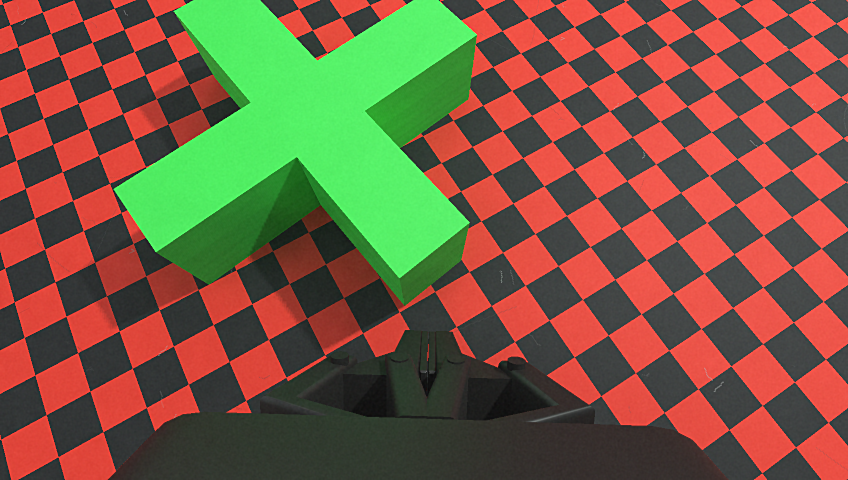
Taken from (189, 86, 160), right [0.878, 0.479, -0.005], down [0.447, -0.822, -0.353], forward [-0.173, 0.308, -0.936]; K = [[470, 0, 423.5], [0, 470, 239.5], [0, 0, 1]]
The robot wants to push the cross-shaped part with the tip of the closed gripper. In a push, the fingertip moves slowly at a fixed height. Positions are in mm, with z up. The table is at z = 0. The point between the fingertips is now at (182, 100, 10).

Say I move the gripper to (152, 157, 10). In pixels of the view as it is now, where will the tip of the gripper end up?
(429, 179)

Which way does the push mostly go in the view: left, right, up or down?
up

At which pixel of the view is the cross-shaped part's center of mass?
(319, 137)

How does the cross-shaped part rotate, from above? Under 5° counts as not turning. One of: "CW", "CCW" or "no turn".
CCW

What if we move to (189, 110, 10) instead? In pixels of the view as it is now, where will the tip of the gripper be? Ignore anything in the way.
(462, 343)

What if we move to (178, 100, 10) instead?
(417, 357)
